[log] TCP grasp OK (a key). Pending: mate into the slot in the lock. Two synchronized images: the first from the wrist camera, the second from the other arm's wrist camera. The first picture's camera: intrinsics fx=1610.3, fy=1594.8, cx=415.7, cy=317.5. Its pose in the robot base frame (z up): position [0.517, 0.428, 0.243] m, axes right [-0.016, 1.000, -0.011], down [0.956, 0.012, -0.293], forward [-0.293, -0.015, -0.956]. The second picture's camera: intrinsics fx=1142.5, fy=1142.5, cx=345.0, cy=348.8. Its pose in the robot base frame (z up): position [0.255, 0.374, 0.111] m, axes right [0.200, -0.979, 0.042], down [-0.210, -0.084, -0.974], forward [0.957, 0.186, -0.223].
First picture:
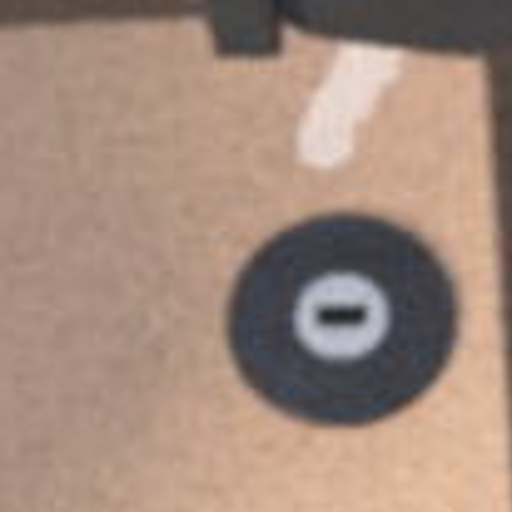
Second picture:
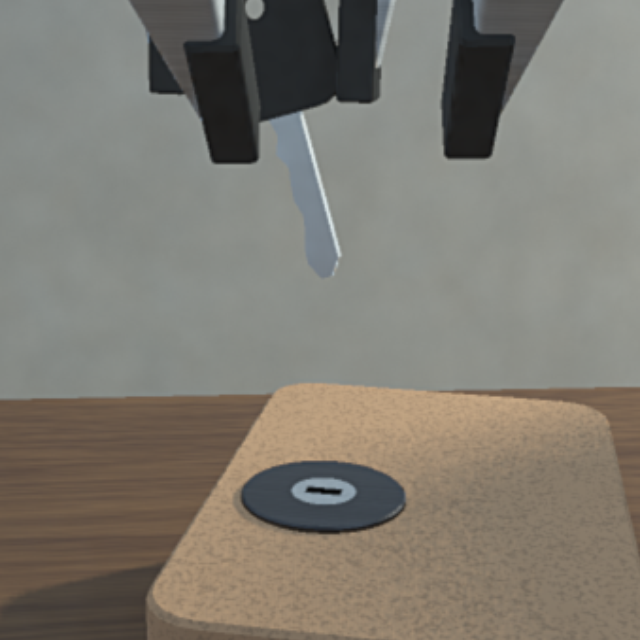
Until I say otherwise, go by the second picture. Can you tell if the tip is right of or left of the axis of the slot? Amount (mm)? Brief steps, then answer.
Tip at (327, 276), slot at (323, 491)
Gap along the axis ≈ 42.0 mm
Pushed straight in, it lands at (321, 496)
Its miss has a component of 1.9 px left
Scale that way ≈ 5.34 px/mm
Offset = 1.9 / 5.34 = 0.4 mm
Answer: 0.4 mm left
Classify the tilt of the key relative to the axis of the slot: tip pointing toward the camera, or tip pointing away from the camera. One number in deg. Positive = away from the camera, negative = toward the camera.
-5
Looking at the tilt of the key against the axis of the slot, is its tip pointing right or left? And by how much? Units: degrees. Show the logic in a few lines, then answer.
Tip at (327, 276)
30 mm back along its center line: (281, 107)
If it were straight, that would be at (332, 101)
The difference has a component of 51.2 px left
At about 5.92 px/mm, that's 51.2 / 5.92 = 8.6 mm
Its back end leans asin(8.6 / 30) = 17° that way, so its tip points right
Answer: 17 deg right
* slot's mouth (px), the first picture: (341, 316)
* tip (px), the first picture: (318, 158)
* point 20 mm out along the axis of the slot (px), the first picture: (332, 257)
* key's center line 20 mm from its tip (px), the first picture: (365, 74)
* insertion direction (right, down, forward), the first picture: [0.01, 0.36, 0.93]
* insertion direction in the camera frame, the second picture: [-0.03, 0.96, 0.29]
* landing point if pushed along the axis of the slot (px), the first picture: (341, 298)
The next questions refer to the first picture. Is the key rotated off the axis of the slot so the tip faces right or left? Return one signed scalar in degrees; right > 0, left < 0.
-17
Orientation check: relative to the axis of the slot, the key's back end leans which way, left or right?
right
